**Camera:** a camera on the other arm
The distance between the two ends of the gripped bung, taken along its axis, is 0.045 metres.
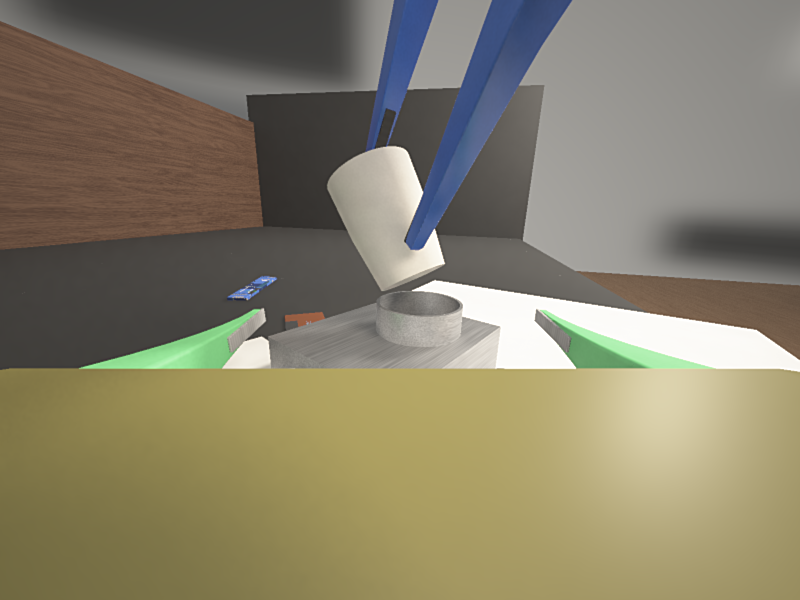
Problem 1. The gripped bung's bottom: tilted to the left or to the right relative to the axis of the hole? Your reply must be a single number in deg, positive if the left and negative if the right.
-26

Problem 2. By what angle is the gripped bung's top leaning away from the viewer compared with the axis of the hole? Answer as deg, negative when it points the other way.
16

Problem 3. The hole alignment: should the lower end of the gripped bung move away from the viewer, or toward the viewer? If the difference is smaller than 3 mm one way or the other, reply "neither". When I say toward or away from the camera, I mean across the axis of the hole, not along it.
neither

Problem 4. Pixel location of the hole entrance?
x=419, y=302

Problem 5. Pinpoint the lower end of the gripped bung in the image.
x=413, y=277

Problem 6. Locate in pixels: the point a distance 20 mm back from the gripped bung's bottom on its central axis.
x=393, y=231

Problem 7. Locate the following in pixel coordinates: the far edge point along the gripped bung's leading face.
x=416, y=278

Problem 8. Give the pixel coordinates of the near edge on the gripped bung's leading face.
x=408, y=277

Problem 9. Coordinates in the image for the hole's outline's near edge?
x=419, y=315

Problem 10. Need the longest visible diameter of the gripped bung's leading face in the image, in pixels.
68

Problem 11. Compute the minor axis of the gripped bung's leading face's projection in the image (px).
4

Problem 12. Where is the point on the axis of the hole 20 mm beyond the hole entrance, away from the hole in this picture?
x=421, y=253

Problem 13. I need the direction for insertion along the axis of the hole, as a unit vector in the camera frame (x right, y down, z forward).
[-0.03, 0.96, 0.29]

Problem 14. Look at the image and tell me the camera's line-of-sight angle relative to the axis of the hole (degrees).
73

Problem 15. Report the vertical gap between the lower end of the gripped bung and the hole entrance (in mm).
10

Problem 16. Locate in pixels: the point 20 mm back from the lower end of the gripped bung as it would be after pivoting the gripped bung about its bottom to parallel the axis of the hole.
x=415, y=225

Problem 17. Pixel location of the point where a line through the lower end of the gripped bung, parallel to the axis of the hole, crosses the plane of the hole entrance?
x=412, y=303

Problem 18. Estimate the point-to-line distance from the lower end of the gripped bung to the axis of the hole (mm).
3
